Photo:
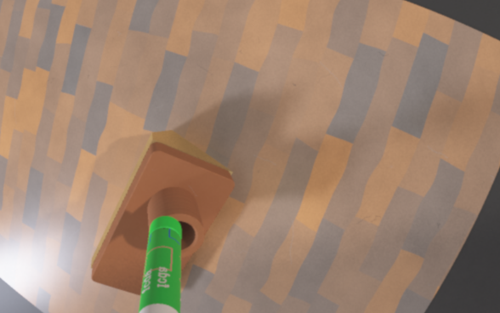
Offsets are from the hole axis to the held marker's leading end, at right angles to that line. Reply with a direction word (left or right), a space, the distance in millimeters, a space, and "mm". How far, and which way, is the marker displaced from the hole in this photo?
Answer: left 4 mm

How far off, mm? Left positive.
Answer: 4 mm

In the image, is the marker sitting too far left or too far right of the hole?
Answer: Left

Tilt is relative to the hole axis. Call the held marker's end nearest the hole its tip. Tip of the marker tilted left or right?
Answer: Right

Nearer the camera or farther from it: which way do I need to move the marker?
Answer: Farther from it.

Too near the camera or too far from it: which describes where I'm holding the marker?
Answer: Too near the camera.

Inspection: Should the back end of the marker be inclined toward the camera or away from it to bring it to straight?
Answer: The back end should be inclined 4.4° away from the camera.
